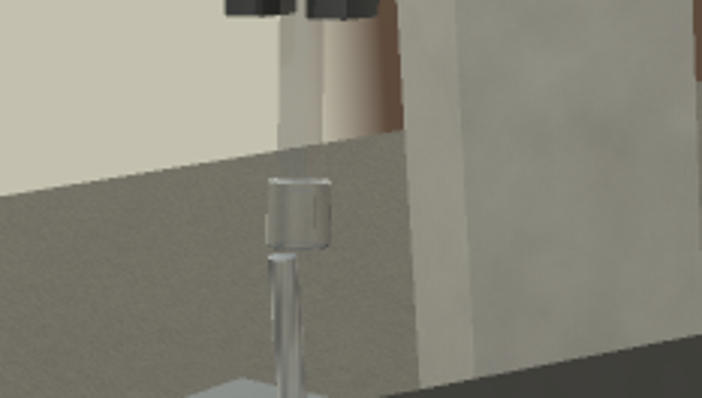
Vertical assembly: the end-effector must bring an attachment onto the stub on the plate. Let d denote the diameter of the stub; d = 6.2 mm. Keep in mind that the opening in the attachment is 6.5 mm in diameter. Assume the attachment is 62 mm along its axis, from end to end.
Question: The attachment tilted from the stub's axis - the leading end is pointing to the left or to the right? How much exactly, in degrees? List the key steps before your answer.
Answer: Leading end at (298, 245)
30 mm back along its center line: (300, 101)
If it were straight, that would be at (288, 104)
The difference has a component of 12.4 px to the right
At about 4.85 px/mm, that's 12.4 / 4.85 = 2.6 mm
Its top leans asin(2.6 / 30) = 5° that way, so its leading end points to the left
Answer: 5° left
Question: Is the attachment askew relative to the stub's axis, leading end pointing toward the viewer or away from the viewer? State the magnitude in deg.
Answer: 7° toward
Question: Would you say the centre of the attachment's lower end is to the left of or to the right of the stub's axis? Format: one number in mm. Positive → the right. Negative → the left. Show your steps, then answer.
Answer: Leading end at (298, 245), stub at (282, 256)
Gap along the axis ≈ 1.5 mm
Pushed straight on, it lands at (298, 252)
Its miss has a component of 16.7 px to the right
Scale that way ≈ 4.81 px/mm
Offset = 16.7 / 4.81 = 3.5 mm
Answer: 3.5
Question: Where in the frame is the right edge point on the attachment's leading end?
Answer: (329, 246)
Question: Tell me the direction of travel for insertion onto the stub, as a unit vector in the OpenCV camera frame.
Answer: [0.08, 0.96, 0.26]
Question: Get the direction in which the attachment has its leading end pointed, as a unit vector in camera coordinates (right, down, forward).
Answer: [-0.01, 0.99, 0.15]
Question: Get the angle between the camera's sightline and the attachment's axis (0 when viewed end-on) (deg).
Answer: 83
